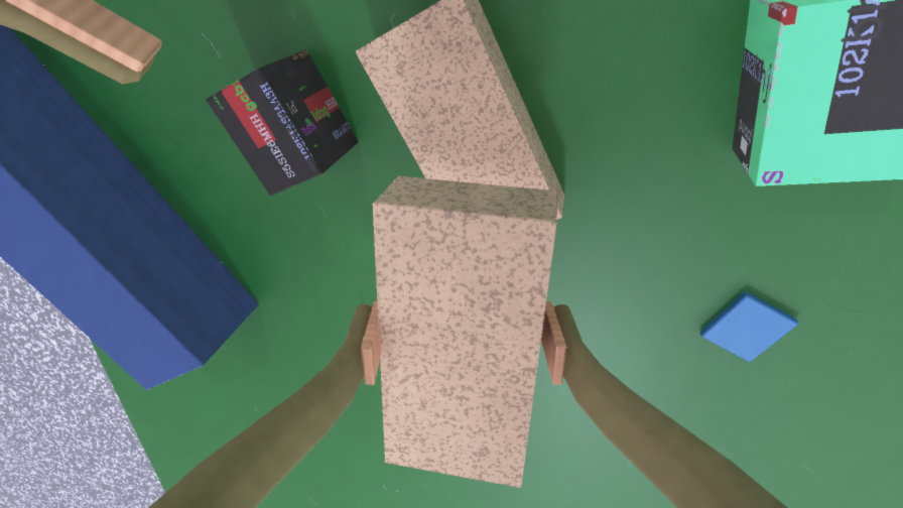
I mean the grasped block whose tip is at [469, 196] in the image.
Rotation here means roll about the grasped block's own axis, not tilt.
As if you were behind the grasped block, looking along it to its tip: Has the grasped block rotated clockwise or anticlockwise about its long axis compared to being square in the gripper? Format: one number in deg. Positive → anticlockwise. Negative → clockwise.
11
